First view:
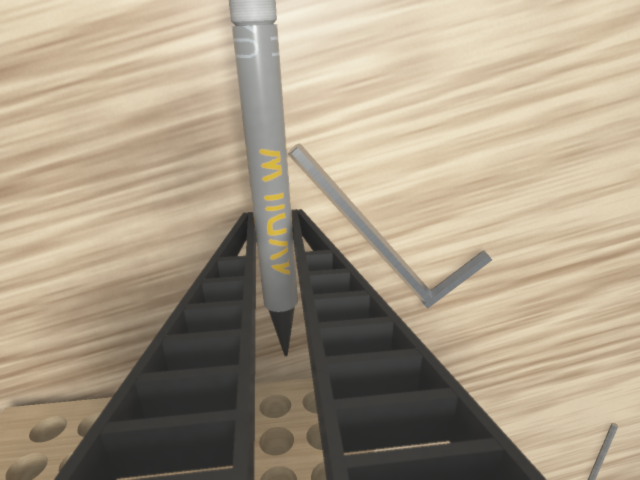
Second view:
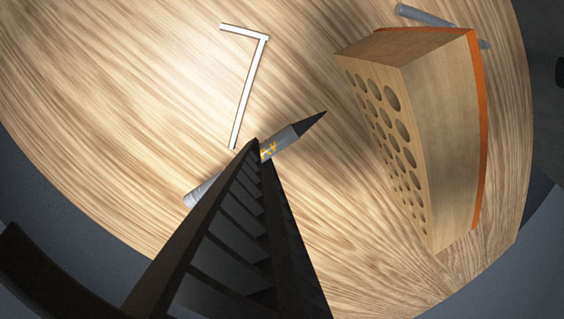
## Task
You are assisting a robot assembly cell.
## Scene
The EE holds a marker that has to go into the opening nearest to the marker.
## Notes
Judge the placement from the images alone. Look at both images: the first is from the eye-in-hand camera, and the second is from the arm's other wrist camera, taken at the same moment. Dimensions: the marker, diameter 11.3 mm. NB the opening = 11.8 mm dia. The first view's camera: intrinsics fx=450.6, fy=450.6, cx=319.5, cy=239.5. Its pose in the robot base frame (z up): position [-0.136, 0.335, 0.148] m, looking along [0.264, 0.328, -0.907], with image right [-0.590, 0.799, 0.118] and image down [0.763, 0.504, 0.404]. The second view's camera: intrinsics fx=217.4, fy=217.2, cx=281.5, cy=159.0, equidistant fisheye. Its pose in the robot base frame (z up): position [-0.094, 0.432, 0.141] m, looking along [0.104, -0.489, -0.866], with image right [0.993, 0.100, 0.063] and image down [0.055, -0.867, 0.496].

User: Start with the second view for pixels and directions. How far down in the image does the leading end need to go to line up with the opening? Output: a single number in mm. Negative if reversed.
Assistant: +4.9

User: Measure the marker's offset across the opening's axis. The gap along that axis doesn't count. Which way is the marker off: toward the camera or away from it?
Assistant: Toward the camera, 1.5 mm.

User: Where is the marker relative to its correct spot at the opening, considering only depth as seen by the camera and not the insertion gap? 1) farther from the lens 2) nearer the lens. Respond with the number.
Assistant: 2

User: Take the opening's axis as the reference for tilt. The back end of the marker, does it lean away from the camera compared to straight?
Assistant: No

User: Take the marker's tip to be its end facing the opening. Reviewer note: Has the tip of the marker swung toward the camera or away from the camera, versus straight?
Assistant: The tip has swung 2° away from the camera.

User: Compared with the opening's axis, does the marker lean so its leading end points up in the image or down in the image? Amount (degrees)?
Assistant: up, 2 deg

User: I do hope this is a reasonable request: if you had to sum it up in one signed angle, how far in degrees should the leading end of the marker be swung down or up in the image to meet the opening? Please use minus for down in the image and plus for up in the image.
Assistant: -2°

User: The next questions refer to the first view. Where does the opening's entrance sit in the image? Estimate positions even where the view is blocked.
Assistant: (275, 405)

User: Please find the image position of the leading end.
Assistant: (286, 355)

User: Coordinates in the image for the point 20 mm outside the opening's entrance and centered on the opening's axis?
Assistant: (272, 362)

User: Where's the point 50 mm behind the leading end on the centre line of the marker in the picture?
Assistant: (273, 227)

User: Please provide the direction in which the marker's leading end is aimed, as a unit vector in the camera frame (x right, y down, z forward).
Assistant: [0.04, 0.89, 0.45]

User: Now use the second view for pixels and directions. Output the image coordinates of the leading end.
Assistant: (326, 111)

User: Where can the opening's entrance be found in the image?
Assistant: (361, 100)

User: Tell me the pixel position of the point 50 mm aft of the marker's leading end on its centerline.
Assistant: (259, 154)

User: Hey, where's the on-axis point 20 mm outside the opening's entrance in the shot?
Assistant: (333, 116)

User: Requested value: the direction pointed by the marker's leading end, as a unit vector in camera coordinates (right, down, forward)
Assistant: [0.83, -0.52, -0.19]

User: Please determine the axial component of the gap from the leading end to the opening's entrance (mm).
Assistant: 22.2 mm

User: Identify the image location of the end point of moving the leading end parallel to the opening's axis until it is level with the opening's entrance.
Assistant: (357, 93)

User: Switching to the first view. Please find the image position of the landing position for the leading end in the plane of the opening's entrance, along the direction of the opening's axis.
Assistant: (288, 403)
